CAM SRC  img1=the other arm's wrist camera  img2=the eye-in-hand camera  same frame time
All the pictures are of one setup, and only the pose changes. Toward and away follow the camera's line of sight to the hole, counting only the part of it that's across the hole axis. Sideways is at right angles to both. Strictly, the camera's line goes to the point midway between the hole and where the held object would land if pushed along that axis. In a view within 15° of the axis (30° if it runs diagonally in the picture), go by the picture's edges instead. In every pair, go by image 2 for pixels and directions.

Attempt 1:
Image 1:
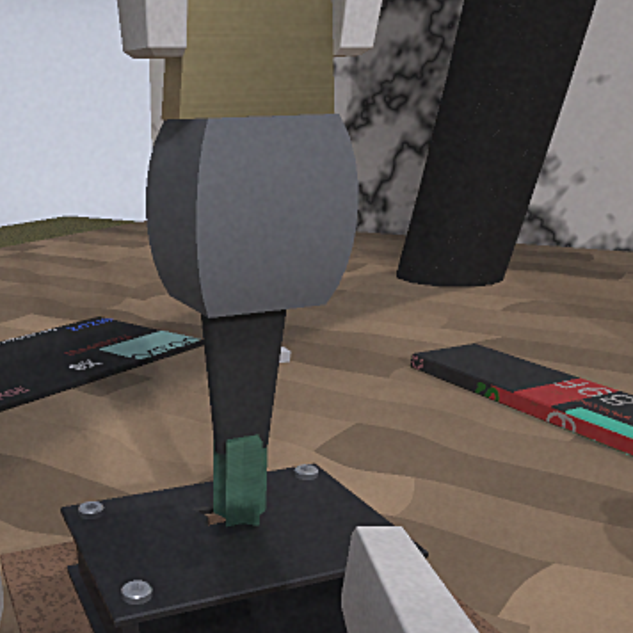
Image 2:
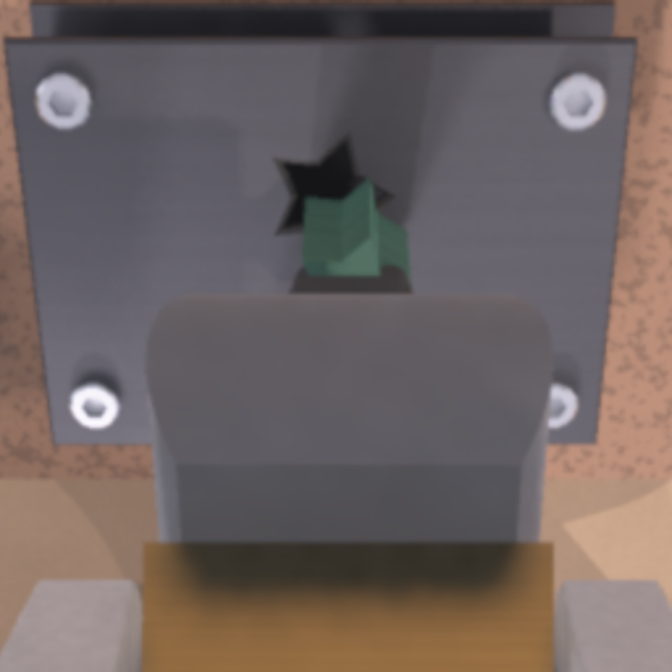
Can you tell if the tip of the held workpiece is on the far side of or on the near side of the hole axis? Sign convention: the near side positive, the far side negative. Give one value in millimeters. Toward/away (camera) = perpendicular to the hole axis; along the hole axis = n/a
-3.2
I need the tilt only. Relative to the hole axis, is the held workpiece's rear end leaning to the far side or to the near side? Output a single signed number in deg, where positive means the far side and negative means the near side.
-1
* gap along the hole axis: 0.2 mm

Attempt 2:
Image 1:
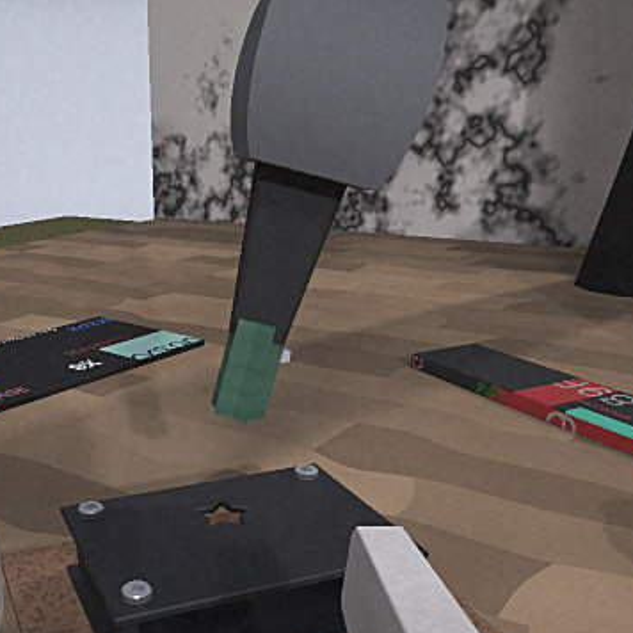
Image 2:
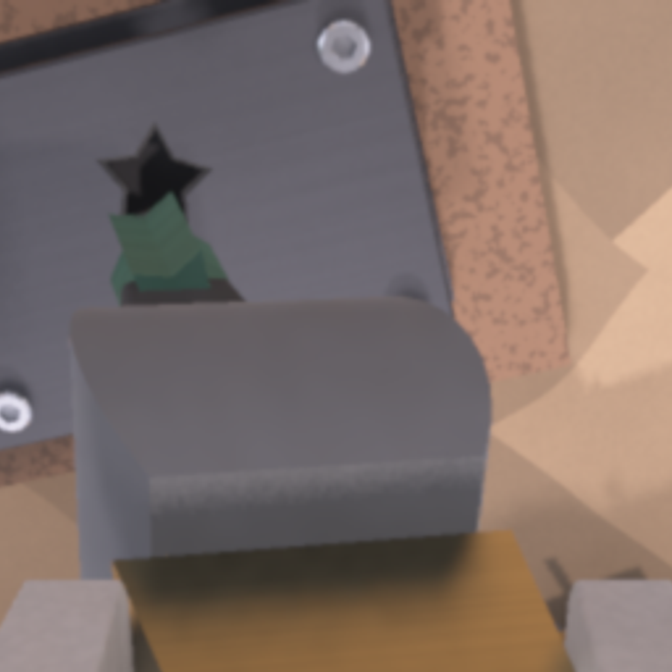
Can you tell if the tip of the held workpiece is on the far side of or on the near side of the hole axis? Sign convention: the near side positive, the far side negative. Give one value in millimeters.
1.6
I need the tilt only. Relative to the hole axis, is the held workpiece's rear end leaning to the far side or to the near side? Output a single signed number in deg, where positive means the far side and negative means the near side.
-7
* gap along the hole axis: 20.8 mm

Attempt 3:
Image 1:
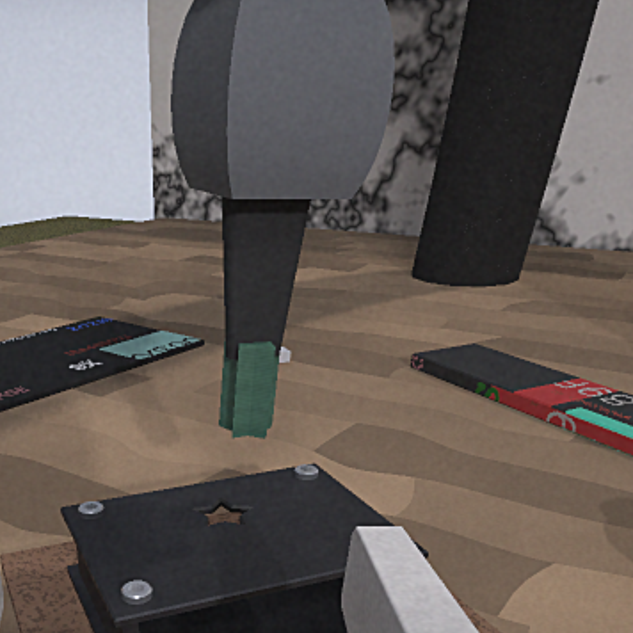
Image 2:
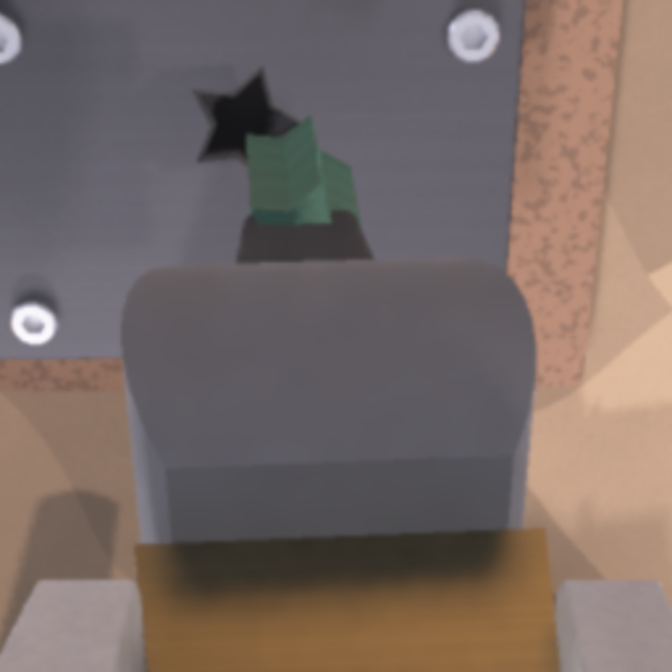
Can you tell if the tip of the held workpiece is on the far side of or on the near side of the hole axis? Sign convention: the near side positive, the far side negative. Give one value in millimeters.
2.4
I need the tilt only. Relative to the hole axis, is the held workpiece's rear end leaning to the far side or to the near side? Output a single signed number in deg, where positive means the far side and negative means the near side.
0
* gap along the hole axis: 16.6 mm

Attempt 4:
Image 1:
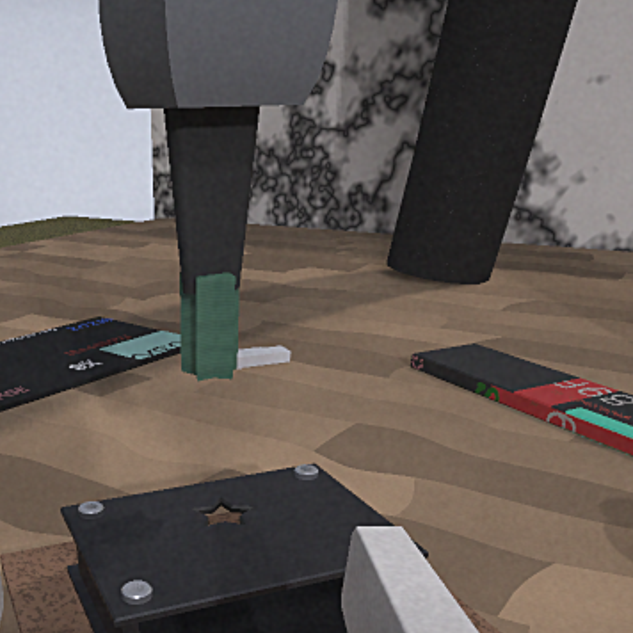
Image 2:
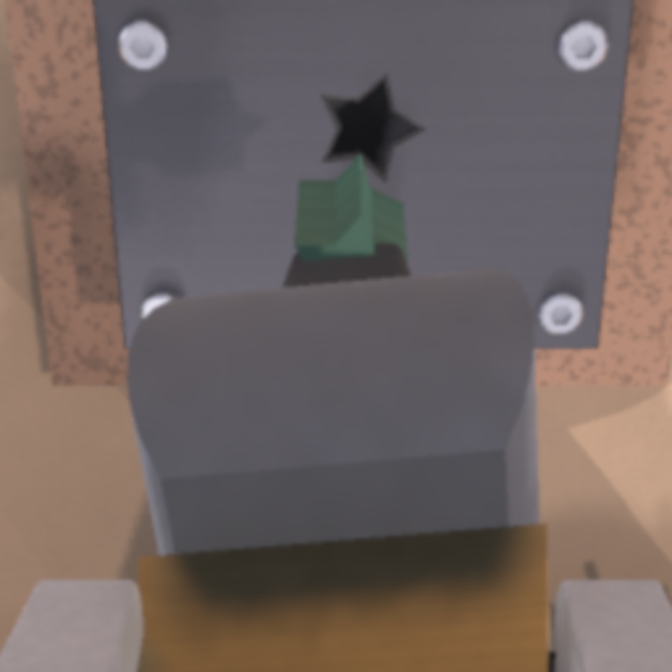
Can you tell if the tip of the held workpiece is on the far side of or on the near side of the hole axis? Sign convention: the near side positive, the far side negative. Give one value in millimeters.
1.4
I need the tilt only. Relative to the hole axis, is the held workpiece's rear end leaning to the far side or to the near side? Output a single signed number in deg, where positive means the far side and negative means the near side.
0
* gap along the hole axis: 29.4 mm

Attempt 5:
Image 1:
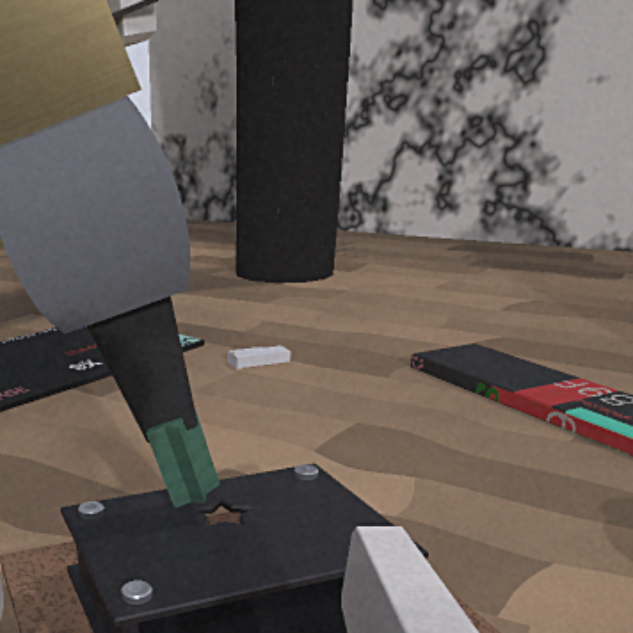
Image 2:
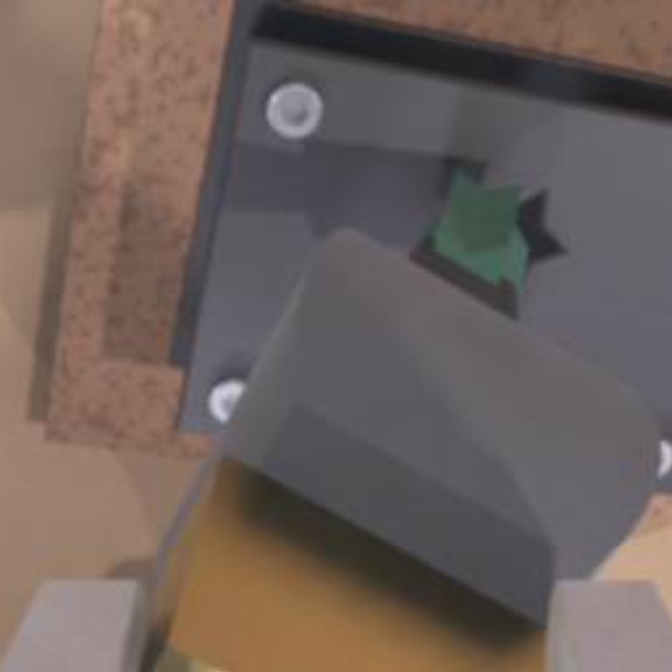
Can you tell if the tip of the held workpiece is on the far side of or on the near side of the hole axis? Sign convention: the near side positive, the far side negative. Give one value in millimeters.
5.9
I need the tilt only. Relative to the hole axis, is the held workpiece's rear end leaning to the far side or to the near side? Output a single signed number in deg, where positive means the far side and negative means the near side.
-12
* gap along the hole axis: 3.9 mm

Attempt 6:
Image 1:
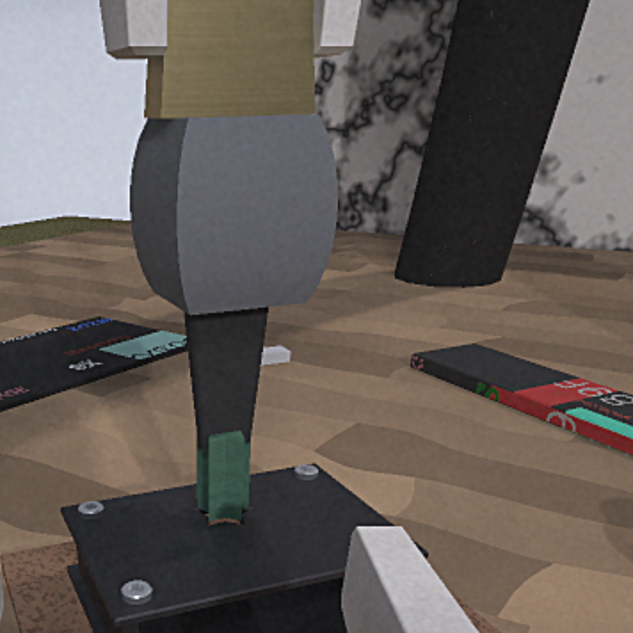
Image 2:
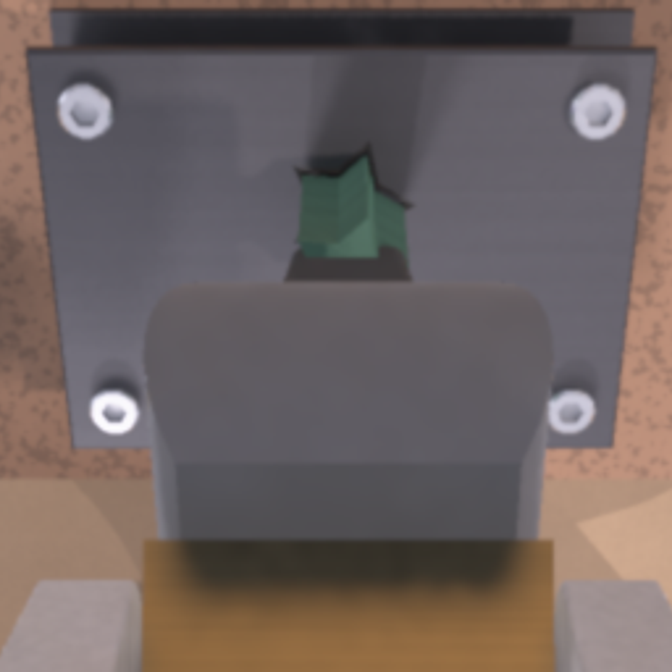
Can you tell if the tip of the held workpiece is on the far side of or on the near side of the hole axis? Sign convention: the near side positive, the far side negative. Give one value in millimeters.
0.0
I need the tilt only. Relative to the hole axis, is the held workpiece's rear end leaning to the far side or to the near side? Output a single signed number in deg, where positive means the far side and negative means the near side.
0
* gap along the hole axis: 0.3 mm
